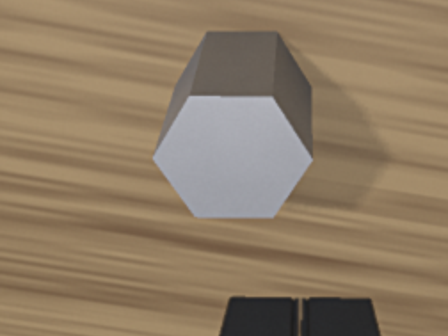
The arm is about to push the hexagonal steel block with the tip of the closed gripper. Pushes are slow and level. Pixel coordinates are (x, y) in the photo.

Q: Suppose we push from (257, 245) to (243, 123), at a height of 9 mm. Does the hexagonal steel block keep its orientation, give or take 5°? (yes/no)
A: yes
